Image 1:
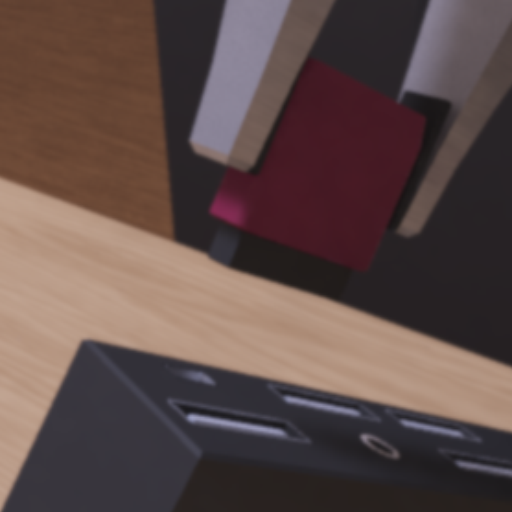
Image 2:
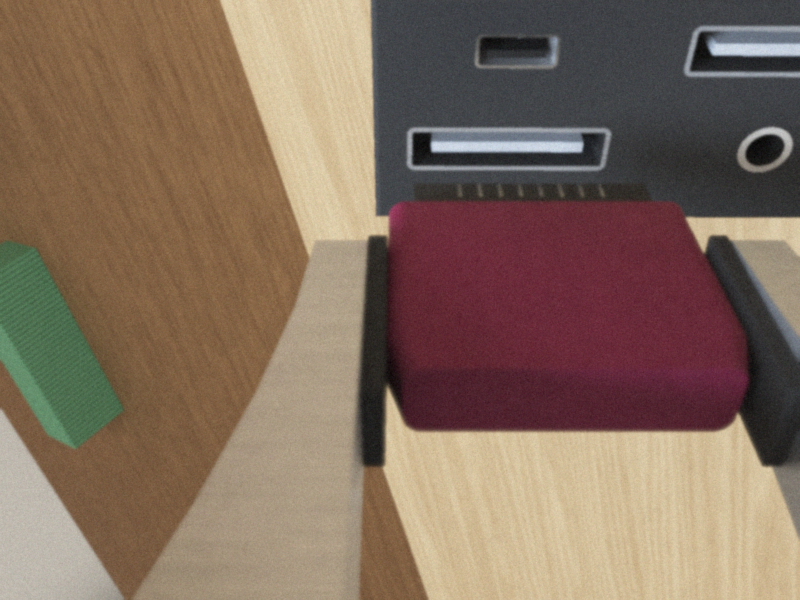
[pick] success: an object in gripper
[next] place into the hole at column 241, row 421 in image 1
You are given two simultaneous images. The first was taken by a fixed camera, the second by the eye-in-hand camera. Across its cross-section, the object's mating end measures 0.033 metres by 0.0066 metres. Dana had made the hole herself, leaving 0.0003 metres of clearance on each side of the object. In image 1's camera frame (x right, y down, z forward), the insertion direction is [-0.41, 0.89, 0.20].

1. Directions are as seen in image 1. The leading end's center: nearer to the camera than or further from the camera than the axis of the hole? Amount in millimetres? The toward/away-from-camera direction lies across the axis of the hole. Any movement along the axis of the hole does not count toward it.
5.6 mm further
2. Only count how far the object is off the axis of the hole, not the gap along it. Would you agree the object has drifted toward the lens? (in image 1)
No
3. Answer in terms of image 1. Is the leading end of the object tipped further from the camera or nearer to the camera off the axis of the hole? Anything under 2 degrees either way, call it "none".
Nearer
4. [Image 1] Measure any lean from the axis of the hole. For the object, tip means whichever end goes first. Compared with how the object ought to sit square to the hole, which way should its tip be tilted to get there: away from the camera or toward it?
Away from the camera
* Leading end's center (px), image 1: (275, 281)
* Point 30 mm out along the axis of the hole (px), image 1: (311, 288)
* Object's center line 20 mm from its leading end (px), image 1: (314, 187)
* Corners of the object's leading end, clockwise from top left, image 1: (206, 257), (317, 292), (339, 303), (227, 268)
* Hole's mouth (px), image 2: (507, 149)
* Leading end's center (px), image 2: (526, 202)
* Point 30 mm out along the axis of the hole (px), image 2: (524, 261)
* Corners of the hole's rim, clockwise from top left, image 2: (412, 131), (606, 132), (600, 166), (411, 165)
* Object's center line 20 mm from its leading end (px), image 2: (545, 283)
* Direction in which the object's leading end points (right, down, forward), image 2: [0.00, -0.60, 0.80]
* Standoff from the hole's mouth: 27.3 mm
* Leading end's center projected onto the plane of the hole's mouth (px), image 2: (509, 104)
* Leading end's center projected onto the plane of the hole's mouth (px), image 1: (215, 398)
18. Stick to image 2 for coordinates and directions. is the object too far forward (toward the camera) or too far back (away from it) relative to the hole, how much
too far forward, 8.7 mm
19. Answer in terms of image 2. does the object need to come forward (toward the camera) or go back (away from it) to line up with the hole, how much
back, 8.7 mm
